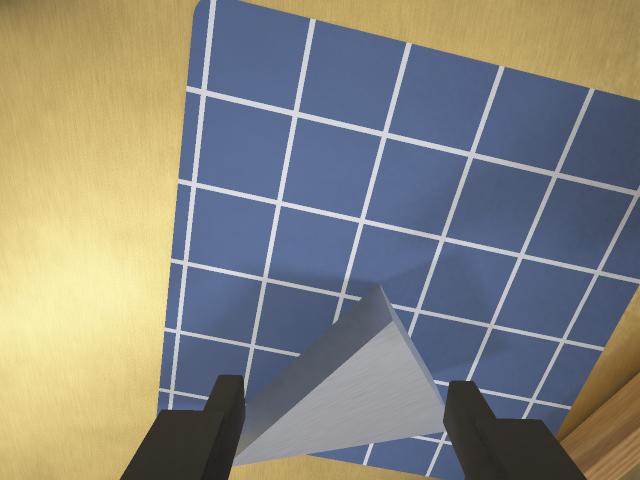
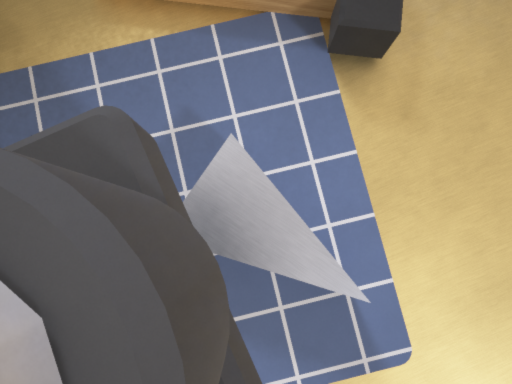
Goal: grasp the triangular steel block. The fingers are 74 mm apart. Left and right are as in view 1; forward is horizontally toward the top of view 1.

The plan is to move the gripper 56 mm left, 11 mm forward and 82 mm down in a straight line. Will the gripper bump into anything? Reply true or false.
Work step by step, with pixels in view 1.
Path of the gripper's tip: (344, 398) to (243, 279)
Height above the table: 80 mm to -2 mm
After 46 mm, a finger hits the triangular steel block at (365, 347).
Answer: true
